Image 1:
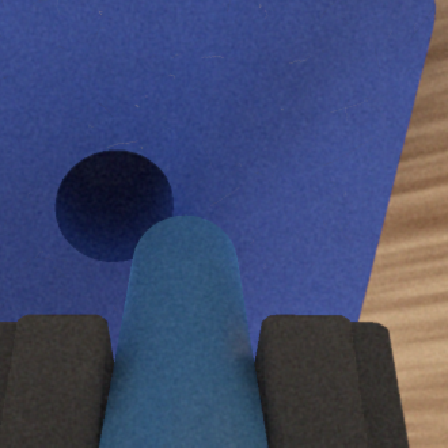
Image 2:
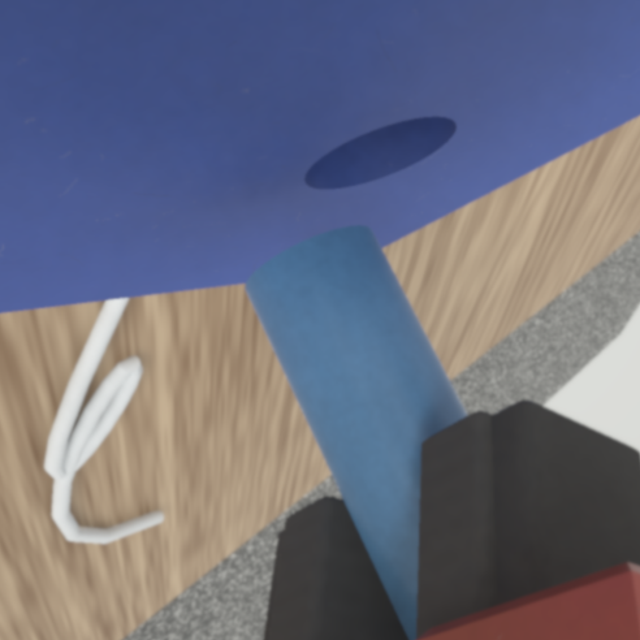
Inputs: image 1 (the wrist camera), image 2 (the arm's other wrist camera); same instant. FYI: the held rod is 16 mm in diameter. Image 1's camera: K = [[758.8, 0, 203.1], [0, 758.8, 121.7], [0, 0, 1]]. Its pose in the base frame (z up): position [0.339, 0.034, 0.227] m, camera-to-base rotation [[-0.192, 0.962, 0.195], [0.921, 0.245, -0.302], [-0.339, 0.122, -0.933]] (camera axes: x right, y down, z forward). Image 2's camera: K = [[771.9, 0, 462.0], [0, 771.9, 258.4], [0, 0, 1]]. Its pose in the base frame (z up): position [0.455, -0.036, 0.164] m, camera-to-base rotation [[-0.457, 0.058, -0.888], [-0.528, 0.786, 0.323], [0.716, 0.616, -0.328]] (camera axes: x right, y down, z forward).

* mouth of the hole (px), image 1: (115, 206)
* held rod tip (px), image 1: (185, 265)
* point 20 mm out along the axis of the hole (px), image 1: (121, 256)
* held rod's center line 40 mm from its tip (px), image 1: (183, 424)
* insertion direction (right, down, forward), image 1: [-0.15, -0.23, 0.96]
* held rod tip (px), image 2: (310, 261)
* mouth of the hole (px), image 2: (381, 155)
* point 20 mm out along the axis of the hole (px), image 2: (444, 314)
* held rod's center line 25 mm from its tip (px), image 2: (407, 457)
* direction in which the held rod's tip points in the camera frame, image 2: [-0.46, -0.86, 0.20]
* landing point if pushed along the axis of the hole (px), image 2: (286, 195)
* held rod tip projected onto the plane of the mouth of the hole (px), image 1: (178, 244)

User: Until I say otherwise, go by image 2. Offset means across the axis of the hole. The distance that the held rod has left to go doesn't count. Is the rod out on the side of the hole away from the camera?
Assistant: Yes

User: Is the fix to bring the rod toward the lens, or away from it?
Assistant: Toward the lens, 2 mm.

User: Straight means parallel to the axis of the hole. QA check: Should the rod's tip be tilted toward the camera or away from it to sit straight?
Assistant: The tip should be tilted 5° toward the camera.

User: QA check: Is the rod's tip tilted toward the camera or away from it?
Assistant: The tip is tilted 5° away from the camera.

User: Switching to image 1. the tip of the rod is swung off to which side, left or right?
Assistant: right

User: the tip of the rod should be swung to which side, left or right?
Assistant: left

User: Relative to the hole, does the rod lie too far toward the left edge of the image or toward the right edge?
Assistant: It lies too far toward the right edge.

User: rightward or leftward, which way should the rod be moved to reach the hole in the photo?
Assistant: leftward
